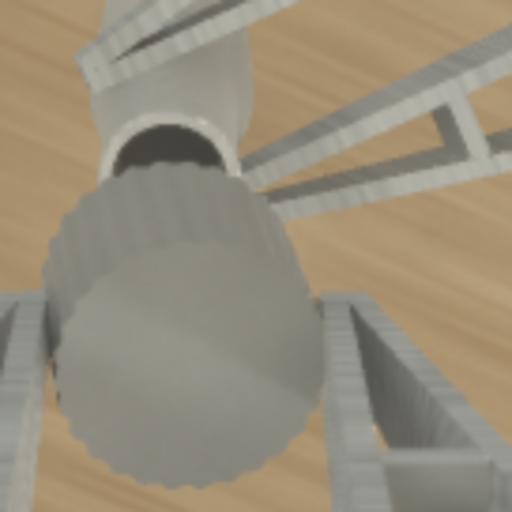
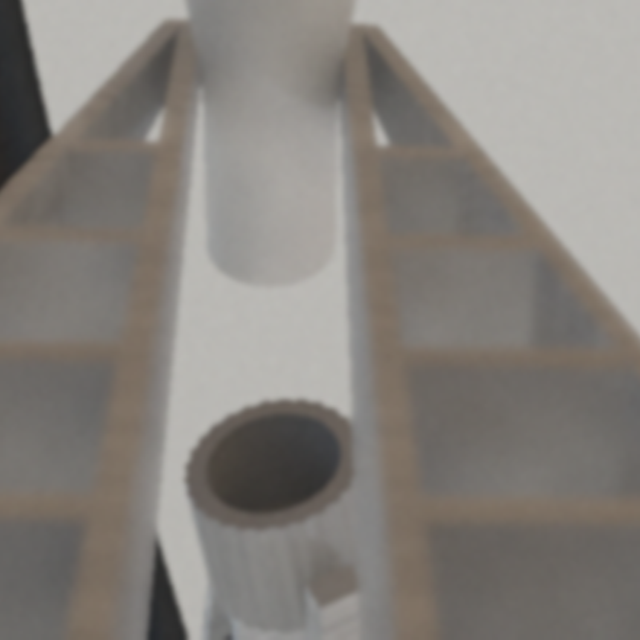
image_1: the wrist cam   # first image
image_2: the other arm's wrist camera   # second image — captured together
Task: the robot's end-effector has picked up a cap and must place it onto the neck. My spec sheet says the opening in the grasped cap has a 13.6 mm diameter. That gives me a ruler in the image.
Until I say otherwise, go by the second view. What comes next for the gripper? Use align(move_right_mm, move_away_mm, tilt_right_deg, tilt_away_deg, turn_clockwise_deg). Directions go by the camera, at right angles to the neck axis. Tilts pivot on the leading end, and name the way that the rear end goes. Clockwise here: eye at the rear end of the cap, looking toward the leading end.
align(-0.2, 0.2, -9, 3, 0)
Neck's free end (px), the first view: (169, 180)
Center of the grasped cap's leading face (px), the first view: (169, 280)
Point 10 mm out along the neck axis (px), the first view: (168, 213)
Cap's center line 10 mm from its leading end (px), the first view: (185, 341)
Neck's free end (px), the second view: (271, 245)
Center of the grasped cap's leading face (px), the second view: (273, 461)
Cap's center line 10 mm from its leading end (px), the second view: (289, 534)
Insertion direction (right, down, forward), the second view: [0.04, -0.85, -0.52]
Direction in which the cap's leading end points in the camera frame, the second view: [-0.13, -0.87, -0.47]
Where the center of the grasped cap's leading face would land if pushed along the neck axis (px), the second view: (273, 246)
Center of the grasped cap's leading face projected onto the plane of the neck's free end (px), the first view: (172, 182)
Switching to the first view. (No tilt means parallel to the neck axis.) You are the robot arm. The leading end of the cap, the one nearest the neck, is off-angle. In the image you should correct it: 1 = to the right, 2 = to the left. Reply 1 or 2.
1
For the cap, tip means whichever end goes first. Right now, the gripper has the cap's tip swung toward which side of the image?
Left
